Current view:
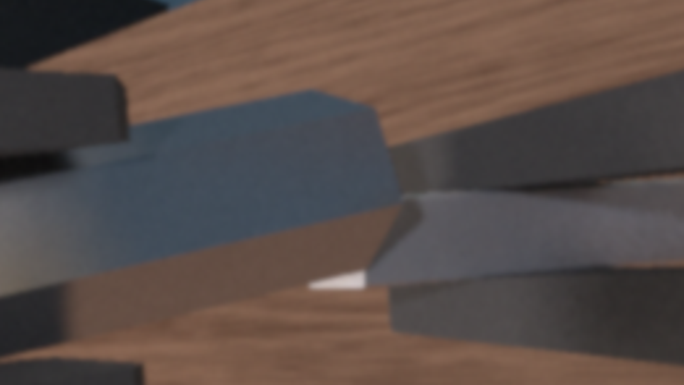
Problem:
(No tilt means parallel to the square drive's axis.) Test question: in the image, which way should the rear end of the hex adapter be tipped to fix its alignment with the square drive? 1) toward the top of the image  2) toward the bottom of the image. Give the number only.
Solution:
1
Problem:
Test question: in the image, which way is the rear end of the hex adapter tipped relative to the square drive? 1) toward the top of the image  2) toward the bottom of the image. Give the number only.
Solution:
2
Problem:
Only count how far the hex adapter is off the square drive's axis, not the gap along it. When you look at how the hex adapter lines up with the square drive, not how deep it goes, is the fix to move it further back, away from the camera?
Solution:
Yes
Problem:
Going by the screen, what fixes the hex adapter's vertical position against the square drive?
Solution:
Bring it lower
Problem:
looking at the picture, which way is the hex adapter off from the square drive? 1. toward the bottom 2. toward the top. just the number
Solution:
2
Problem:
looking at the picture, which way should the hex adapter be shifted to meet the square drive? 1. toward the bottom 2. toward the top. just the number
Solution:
1
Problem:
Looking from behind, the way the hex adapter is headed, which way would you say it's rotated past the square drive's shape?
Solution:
Counterclockwise.
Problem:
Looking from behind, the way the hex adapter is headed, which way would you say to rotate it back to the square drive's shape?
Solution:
Clockwise.
